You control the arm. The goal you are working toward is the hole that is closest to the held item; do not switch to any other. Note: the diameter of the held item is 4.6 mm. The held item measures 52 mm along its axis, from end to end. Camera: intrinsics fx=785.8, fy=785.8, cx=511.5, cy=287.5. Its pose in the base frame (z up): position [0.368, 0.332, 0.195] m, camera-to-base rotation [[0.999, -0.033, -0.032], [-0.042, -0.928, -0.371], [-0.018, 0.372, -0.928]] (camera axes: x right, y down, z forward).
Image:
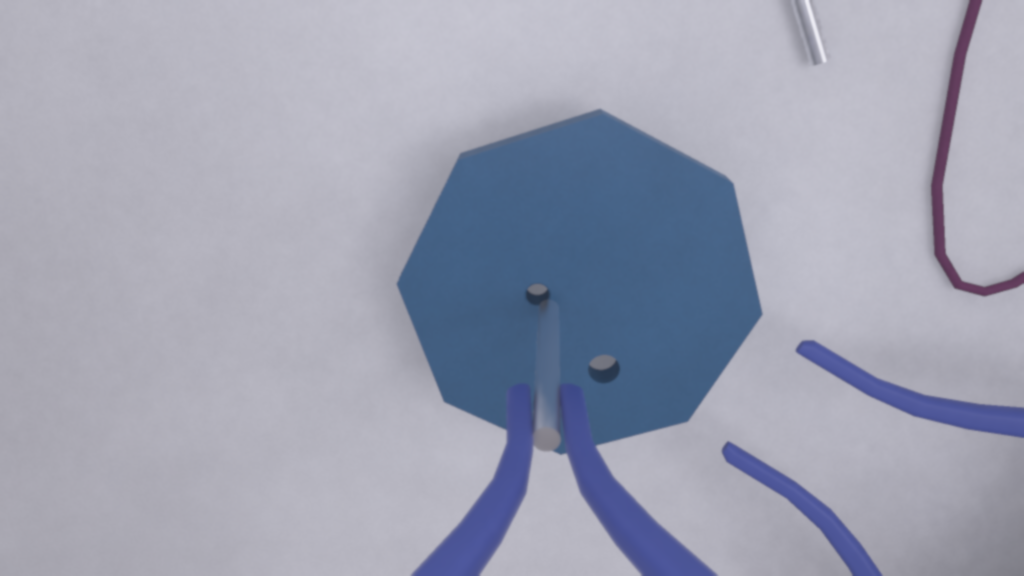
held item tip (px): (548, 309)
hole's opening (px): (537, 295)
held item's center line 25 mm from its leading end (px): (547, 361)
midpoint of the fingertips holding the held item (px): (544, 390)
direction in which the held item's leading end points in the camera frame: [0.05, -0.37, 0.93]
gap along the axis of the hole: 1.9 mm
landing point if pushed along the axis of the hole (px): (548, 305)
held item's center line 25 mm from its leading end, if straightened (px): (552, 360)
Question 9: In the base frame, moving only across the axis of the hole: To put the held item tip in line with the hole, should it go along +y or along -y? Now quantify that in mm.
2.5 mm +y
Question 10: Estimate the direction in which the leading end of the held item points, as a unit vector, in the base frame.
[0.03, 0.00, -1.00]
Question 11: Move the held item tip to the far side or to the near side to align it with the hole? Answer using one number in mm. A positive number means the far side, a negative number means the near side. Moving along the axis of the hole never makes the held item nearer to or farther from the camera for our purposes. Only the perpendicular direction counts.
-2.6
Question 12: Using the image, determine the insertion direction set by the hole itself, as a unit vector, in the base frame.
[0.00, 0.00, -1.00]
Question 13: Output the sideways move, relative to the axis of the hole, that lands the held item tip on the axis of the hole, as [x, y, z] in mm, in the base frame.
[-2.4, 2.5, 0.0]
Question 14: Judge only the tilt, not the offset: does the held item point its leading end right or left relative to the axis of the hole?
right
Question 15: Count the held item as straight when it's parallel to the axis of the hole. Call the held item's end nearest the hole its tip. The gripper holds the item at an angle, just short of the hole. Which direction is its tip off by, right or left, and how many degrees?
Right, 2 degrees
